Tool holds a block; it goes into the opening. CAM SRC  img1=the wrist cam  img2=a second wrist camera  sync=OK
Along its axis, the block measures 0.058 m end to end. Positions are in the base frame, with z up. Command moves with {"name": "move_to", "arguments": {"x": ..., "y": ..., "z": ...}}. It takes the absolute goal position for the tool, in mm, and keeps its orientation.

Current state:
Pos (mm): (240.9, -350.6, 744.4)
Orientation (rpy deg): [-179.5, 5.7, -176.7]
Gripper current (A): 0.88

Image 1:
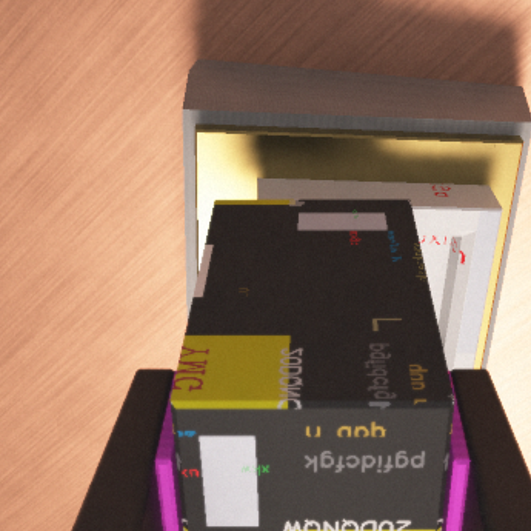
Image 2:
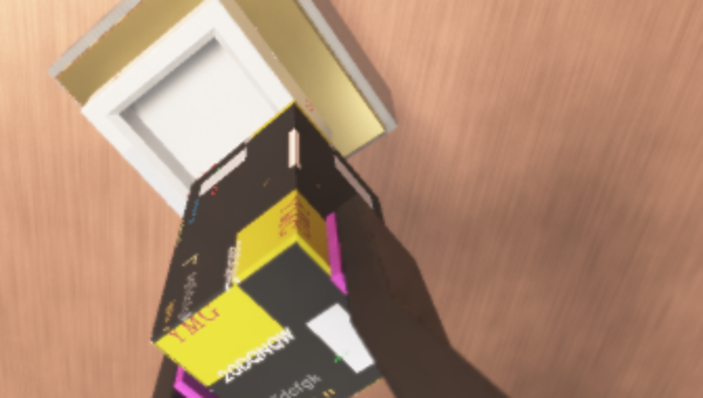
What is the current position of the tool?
(240.9, -350.6, 744.4)
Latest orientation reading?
[-179.5, 5.7, -176.7]
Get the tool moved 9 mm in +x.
{"name": "move_to", "arguments": {"x": 249.9, "y": -350.6, "z": 744.4}}
